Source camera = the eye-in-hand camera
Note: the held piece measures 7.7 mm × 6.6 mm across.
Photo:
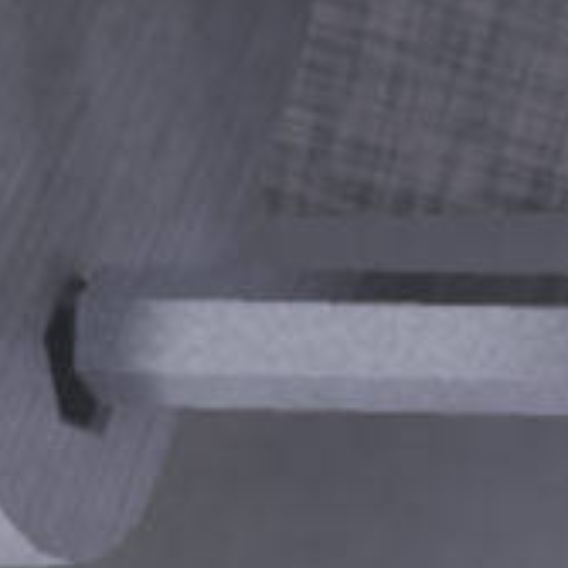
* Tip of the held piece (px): [93, 335]
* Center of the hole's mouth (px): [87, 356]
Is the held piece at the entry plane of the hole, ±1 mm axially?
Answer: Yes
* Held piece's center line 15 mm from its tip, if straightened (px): [359, 325]
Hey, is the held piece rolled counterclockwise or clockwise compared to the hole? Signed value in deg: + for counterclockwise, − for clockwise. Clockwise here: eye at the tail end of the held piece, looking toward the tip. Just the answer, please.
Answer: -17
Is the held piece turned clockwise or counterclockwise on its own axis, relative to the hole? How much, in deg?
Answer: 17 deg clockwise
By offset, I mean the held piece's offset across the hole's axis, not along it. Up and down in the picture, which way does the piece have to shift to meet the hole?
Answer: Down
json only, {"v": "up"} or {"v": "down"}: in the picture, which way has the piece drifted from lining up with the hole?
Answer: {"v": "up"}
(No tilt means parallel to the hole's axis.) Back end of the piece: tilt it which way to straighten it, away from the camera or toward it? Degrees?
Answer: Toward the camera, 3°
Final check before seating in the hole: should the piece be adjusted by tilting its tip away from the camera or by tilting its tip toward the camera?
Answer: It should be adjusted by tilting its tip 3° away from the camera.
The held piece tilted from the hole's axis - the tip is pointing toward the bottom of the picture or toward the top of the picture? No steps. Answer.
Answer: Up
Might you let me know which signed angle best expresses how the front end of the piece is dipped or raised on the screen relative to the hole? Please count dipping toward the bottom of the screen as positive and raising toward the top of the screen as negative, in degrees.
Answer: -3°
